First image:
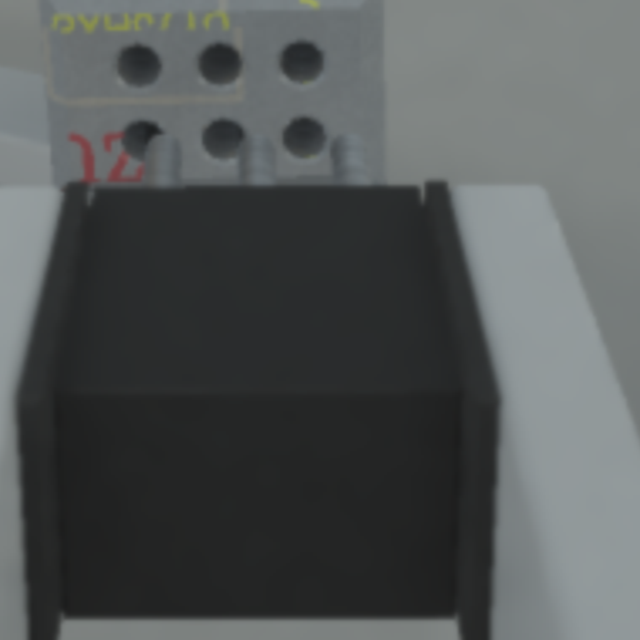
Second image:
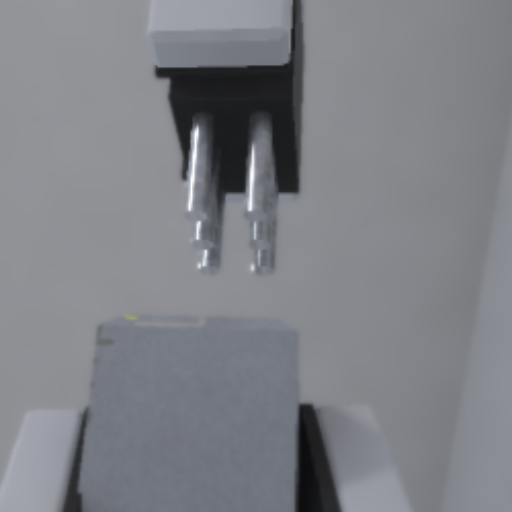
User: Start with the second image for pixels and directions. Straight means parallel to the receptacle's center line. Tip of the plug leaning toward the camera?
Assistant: Yes
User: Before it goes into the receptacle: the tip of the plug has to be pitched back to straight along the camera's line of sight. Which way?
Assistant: Away from the lens
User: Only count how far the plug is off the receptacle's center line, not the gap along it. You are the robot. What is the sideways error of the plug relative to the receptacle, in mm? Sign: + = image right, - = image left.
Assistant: +1 mm
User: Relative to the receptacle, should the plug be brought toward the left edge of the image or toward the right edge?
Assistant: It should be brought toward the left edge.
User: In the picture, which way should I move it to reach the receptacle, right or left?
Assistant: left
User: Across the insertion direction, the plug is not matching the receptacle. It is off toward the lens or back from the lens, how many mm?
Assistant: Back from the lens, 4 mm.
